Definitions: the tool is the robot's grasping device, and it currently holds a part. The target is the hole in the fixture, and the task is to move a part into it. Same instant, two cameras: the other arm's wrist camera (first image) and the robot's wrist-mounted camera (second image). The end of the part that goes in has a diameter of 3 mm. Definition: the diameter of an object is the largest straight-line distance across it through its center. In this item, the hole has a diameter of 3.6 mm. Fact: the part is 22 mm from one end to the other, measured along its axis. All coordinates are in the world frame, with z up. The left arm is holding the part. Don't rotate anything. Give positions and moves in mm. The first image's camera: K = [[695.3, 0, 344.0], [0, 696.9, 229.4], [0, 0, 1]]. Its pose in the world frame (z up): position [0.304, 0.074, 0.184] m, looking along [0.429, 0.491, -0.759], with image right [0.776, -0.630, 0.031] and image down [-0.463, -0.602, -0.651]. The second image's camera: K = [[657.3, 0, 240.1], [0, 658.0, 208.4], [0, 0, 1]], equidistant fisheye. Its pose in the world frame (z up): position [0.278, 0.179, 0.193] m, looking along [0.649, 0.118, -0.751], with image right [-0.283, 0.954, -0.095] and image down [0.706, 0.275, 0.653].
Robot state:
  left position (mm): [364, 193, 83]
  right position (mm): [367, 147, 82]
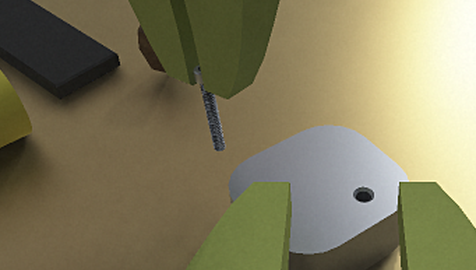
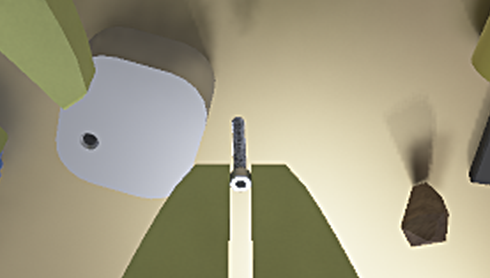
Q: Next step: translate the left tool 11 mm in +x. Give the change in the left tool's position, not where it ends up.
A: [11, 0, 0]

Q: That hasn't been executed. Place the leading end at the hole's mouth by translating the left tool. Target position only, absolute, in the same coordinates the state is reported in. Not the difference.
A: [382, 159, 83]
